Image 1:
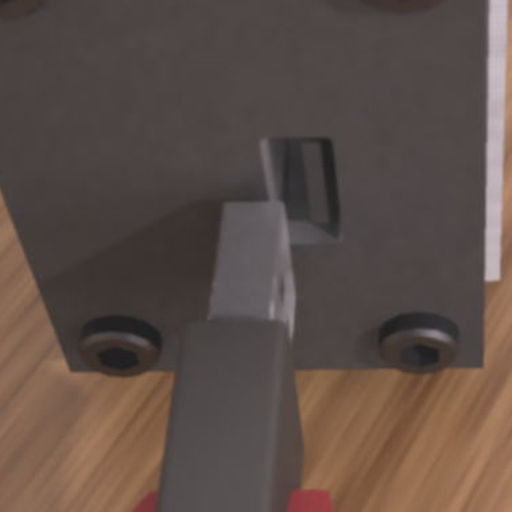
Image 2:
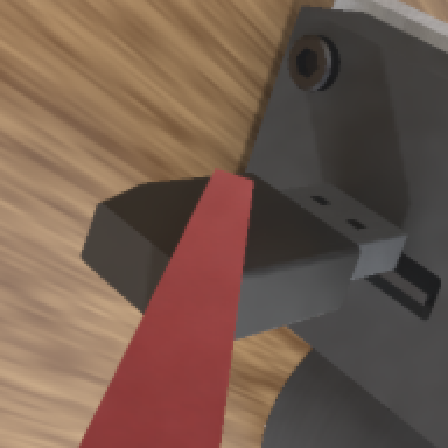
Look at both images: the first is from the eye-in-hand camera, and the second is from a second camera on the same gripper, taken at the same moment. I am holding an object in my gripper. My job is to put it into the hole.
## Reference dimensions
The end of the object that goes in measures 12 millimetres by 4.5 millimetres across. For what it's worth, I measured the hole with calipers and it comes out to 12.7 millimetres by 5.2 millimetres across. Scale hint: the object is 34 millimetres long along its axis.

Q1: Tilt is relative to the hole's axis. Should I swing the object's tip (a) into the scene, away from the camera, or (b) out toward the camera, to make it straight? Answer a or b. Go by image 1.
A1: b

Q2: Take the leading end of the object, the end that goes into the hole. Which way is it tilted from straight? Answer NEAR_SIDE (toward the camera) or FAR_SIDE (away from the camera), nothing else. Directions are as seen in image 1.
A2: FAR_SIDE

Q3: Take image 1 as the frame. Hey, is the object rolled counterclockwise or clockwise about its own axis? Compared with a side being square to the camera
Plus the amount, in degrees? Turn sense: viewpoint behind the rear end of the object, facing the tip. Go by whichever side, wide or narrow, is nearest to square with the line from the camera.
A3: 8.8 degrees counterclockwise

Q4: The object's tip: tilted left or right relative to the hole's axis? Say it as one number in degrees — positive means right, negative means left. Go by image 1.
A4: 0.5

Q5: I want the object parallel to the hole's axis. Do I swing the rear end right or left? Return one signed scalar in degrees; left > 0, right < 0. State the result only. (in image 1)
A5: -0.5

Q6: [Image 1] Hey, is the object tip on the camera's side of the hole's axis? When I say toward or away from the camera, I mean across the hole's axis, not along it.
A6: no

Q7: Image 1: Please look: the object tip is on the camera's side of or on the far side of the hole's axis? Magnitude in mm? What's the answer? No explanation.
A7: 5.1 mm to the far side
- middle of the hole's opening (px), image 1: (303, 192)
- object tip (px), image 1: (260, 250)
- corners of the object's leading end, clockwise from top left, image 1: (222, 199), (284, 199), (296, 297), (239, 297)
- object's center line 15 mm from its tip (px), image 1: (243, 420)
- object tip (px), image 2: (361, 224)
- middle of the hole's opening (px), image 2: (391, 271)
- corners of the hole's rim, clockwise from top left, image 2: (357, 223), (443, 279), (427, 323), (343, 263)
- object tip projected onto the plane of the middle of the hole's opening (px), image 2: (371, 223)
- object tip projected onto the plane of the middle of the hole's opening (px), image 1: (262, 230)

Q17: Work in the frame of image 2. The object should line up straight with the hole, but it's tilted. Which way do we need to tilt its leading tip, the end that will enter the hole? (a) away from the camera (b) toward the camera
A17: b

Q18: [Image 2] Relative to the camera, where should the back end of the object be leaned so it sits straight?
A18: Away from the camera
